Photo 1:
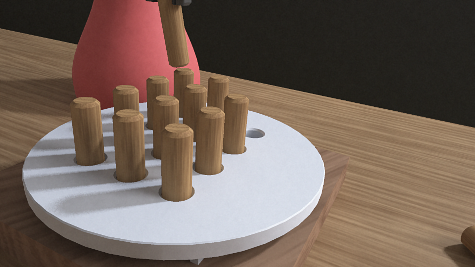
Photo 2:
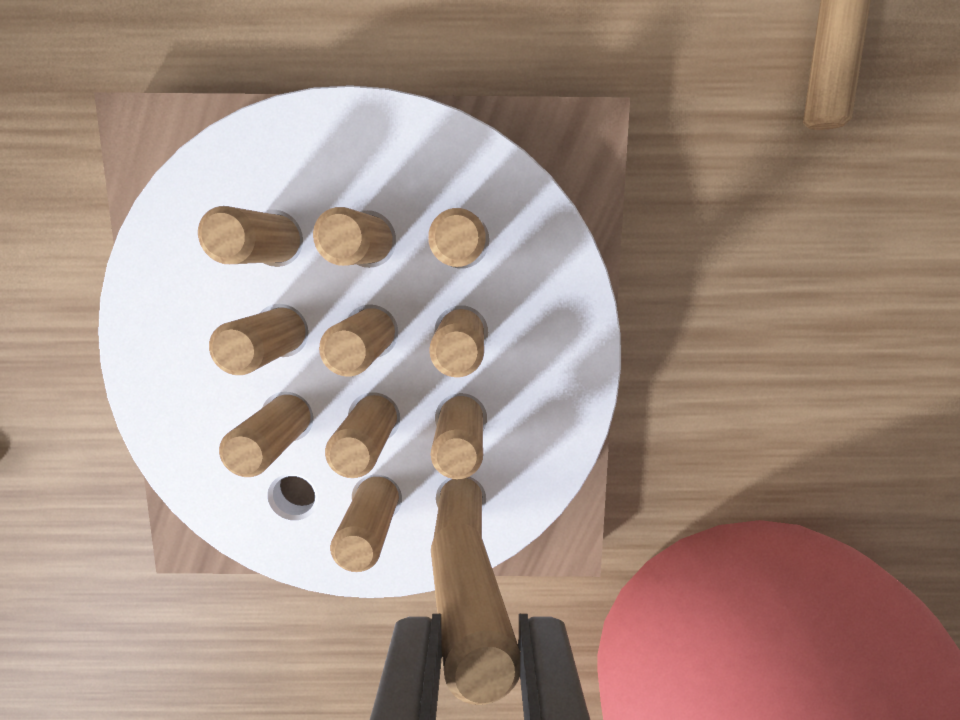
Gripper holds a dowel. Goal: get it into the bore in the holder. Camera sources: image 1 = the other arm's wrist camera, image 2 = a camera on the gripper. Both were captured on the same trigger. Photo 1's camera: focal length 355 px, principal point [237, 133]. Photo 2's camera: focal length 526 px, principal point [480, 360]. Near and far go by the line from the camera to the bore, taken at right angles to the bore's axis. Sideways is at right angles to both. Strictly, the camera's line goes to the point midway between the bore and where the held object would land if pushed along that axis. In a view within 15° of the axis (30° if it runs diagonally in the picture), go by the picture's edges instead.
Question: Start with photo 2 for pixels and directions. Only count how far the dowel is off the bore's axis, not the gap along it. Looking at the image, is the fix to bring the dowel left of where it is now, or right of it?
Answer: The fix is to bring it left.
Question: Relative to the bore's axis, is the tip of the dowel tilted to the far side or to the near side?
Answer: far side
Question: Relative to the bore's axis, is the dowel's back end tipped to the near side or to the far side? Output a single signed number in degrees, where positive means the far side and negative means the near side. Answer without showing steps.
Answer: -8.4
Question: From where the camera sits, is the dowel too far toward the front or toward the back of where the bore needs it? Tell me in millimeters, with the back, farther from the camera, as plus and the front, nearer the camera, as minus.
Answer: -19.6 mm
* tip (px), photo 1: [179, 65]
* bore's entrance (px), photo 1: [252, 132]
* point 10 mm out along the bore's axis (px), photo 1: [254, 114]
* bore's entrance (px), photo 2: [292, 497]
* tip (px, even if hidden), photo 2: [456, 546]
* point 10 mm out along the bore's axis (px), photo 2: [277, 517]
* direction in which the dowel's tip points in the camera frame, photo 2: [-0.14, -0.11, 0.98]
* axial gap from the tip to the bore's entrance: 27.0 mm
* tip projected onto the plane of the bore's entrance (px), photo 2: [461, 485]
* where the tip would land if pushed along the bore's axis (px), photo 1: [179, 115]
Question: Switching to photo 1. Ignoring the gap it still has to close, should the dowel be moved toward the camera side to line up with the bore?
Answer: Yes
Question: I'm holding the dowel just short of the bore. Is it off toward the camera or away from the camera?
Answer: It's off away from the camera.
